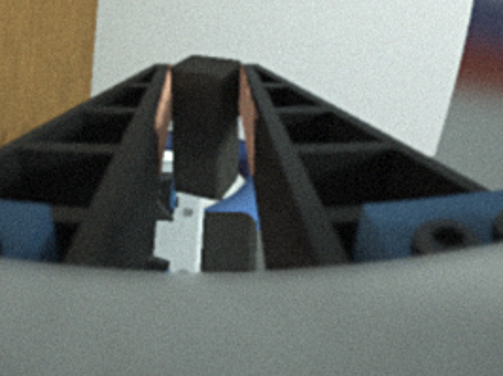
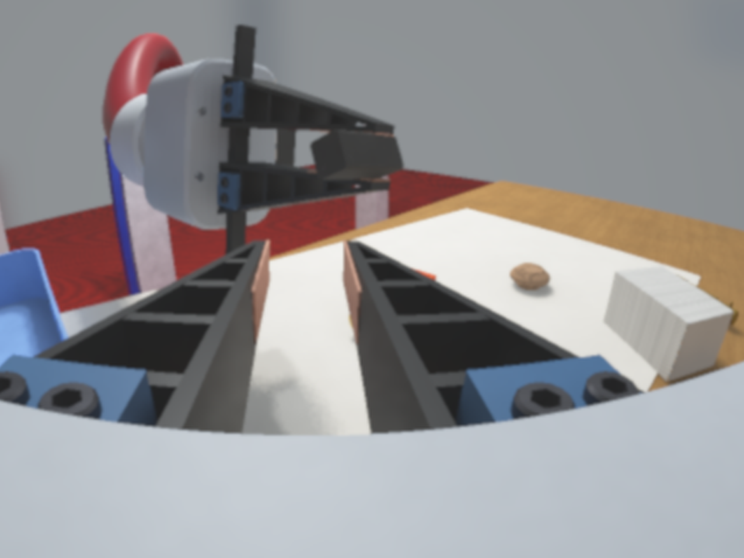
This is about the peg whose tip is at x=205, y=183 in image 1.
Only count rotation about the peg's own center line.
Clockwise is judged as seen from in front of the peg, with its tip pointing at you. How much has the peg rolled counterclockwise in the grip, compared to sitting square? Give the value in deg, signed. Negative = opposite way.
24

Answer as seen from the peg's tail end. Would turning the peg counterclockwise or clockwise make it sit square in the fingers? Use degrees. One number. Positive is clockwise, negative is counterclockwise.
-24

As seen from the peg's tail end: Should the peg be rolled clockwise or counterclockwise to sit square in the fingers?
counterclockwise

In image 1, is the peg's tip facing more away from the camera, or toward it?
away
